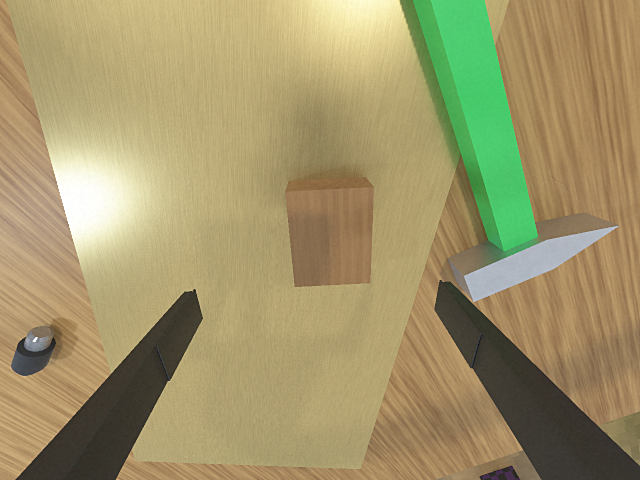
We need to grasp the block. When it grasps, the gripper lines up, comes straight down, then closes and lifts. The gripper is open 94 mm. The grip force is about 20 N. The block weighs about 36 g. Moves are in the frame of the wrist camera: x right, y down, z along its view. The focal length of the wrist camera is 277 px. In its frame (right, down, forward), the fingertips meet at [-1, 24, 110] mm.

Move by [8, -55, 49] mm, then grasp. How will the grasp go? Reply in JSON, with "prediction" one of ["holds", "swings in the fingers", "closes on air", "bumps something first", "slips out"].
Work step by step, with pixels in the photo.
Open fingertips: [251, 187] and [415, 181]
Their height above the table: 4 mm
Way in: clear.
The fingers overlap it by 20 mm from their tips.
Width at the pads: 44 mm
Once gripped, the pads press on it head-on.
Weight: about 36 g
Center of mass: [329, 232], 26 mm horizontally from the middle of where it's gripped
The pads can hold that.
Answer: {"prediction": "holds"}
